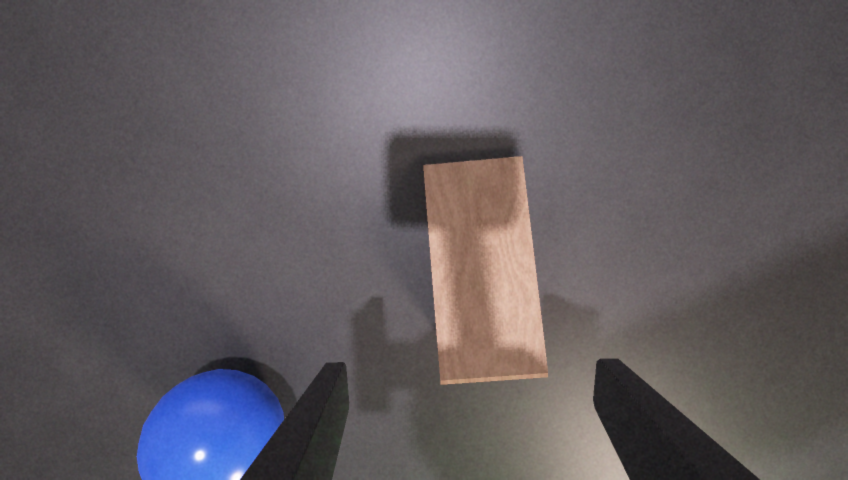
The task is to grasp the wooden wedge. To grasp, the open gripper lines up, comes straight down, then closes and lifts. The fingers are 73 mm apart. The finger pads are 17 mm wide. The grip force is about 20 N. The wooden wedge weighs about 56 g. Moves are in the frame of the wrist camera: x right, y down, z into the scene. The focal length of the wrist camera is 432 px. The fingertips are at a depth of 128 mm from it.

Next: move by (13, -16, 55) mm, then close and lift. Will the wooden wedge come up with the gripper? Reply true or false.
false

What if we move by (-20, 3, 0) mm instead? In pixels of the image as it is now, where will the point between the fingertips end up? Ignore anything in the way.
(402, 392)

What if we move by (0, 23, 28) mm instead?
(462, 420)
